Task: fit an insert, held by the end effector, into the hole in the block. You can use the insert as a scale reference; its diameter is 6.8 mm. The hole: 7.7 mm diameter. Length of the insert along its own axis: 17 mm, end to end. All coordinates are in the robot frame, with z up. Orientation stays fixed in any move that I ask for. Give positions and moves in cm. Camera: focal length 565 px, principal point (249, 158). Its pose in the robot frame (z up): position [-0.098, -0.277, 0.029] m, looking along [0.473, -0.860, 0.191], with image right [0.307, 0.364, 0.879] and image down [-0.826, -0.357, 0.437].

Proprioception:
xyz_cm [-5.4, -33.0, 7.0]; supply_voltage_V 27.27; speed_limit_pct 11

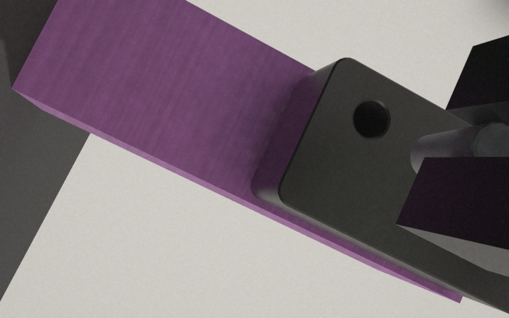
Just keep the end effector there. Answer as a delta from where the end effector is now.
[0.0, 0.0, 0.0]
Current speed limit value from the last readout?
11%
